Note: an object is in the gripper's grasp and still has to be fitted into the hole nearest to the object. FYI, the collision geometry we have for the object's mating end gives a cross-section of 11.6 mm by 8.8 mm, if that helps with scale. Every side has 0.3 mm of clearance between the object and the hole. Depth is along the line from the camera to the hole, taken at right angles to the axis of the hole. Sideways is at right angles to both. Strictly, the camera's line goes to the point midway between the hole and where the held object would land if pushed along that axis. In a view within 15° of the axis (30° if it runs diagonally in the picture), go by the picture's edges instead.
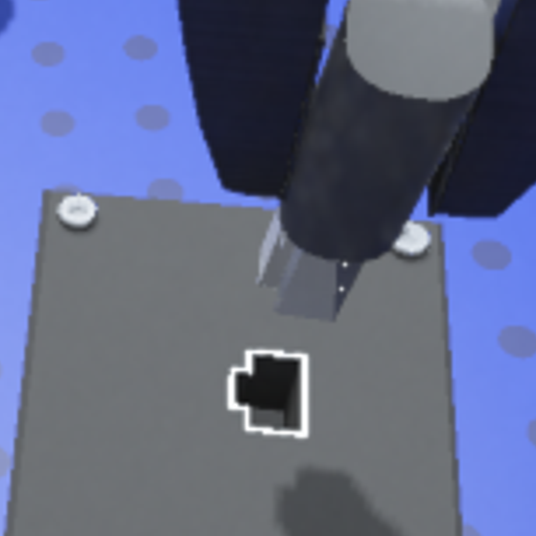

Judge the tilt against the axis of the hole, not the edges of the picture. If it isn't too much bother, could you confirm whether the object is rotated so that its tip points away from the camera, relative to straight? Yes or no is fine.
Yes
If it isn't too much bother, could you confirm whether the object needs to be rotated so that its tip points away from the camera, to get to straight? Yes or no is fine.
No
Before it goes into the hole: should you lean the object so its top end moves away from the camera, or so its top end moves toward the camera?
away
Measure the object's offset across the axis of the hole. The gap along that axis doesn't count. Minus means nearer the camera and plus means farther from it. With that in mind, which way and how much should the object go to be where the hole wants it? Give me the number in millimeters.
+5 mm
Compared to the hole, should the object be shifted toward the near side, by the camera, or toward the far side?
Toward the far side, 5 mm.
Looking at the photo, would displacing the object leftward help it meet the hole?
No
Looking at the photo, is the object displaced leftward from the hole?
Yes
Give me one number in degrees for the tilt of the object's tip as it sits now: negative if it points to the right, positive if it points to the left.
+3°
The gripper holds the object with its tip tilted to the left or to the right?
The tip is tilted to the left.
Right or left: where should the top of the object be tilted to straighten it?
left
